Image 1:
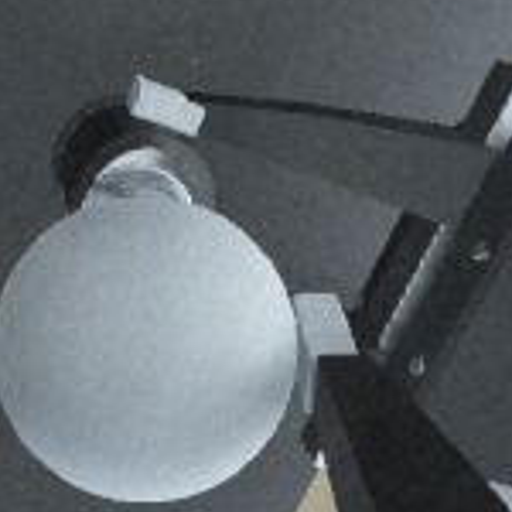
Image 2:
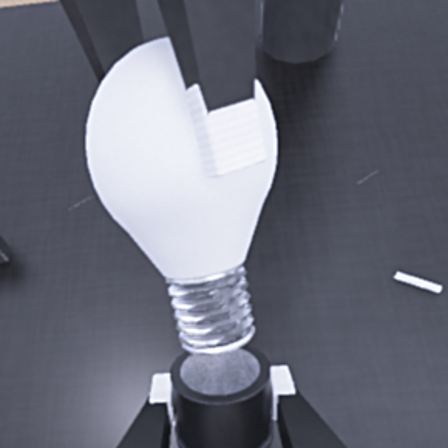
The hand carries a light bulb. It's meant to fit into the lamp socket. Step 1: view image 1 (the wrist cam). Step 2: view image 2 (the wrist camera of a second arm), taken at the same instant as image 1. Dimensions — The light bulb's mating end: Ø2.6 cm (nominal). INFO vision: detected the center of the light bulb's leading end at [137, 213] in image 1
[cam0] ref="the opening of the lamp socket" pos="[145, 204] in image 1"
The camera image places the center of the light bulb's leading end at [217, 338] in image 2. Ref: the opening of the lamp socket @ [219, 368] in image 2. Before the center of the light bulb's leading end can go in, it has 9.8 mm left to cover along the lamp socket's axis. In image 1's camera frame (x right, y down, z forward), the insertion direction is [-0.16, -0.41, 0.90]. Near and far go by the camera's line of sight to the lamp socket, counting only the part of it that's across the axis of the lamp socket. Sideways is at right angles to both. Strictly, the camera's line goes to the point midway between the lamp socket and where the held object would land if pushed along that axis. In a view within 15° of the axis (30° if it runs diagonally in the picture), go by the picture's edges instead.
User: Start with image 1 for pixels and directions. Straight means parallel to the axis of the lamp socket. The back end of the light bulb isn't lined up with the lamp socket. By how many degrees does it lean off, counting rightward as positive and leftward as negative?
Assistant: -10°

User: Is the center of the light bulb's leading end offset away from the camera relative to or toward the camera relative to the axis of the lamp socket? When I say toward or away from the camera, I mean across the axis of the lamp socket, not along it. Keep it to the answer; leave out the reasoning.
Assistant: Toward

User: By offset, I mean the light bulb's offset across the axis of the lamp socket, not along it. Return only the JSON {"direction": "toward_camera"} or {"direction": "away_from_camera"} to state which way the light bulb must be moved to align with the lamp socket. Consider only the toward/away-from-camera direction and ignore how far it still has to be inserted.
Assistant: {"direction": "away_from_camera"}
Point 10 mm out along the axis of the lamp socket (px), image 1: [154, 219]
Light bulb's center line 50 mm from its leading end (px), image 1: [142, 325]
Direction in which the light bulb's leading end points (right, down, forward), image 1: [0.02, -0.46, 0.89]
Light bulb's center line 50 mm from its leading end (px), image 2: [187, 182]
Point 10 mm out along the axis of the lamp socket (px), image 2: [218, 345]
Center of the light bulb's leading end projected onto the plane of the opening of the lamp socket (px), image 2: [219, 361]
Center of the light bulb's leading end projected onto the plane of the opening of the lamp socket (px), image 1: [129, 199]
